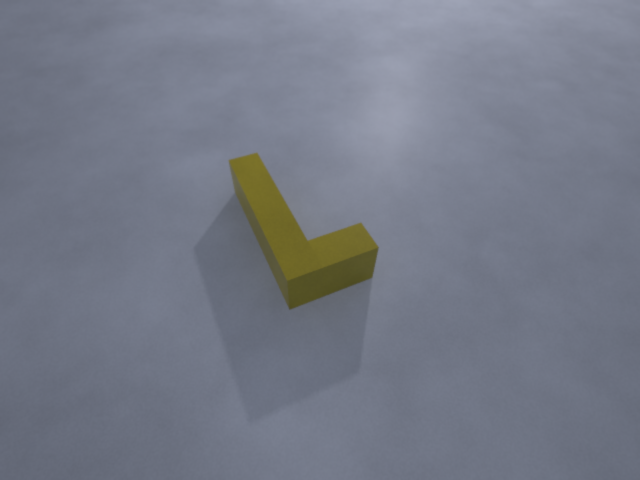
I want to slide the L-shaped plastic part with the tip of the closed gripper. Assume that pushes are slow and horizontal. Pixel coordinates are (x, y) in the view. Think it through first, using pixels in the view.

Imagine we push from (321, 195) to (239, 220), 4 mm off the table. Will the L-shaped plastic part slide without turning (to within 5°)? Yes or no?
Center of mass: (287, 232)
Looking along the push, its line passes 23 mm right of the center of mass.
Pushing on the right turns it counterclockwise.
Answer: No
